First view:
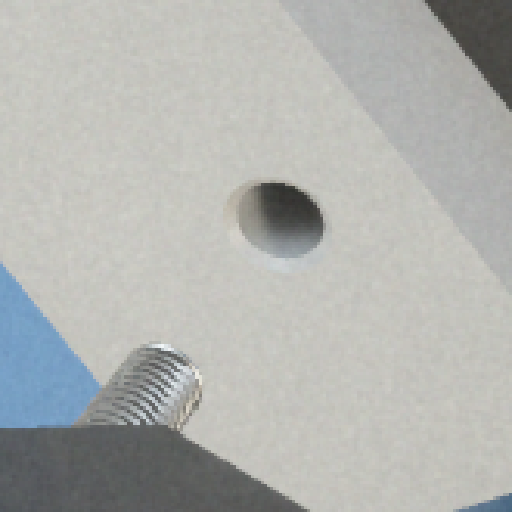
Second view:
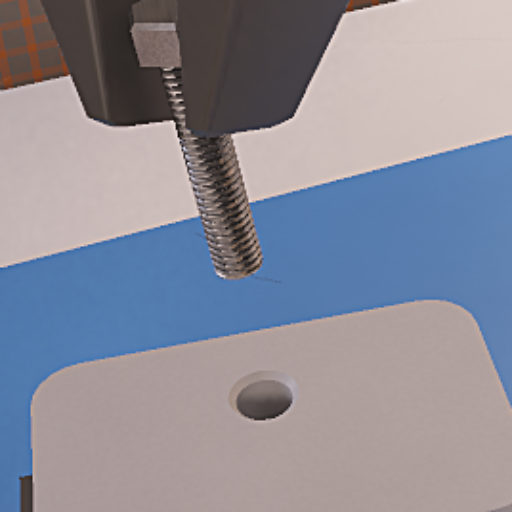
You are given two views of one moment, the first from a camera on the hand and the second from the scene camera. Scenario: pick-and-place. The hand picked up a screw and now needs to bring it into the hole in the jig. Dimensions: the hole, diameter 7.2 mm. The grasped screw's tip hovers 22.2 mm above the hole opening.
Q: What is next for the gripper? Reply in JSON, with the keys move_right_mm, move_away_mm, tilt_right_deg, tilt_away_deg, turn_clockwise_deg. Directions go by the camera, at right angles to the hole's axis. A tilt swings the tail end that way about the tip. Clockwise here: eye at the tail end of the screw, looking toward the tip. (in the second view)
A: {"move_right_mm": 0.8, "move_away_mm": 1.7, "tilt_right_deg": 6, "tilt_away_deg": -4, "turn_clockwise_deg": 0}
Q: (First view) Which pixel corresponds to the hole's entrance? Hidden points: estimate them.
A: (276, 225)
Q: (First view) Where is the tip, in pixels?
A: (164, 378)
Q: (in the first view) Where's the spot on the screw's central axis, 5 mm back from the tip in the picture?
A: (139, 413)
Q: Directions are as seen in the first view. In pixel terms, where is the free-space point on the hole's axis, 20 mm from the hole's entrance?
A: (199, 362)
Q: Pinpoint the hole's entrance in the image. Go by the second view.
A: (263, 394)
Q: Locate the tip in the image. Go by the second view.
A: (239, 265)
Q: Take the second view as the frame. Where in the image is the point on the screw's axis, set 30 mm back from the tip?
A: (180, 45)
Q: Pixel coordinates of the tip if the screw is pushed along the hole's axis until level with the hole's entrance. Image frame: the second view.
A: (258, 404)
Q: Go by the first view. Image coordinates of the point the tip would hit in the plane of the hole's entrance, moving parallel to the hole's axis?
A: (254, 225)
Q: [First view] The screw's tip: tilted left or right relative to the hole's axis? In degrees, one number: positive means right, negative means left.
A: 3
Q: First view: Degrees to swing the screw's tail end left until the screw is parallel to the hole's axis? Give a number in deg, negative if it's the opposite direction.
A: -3
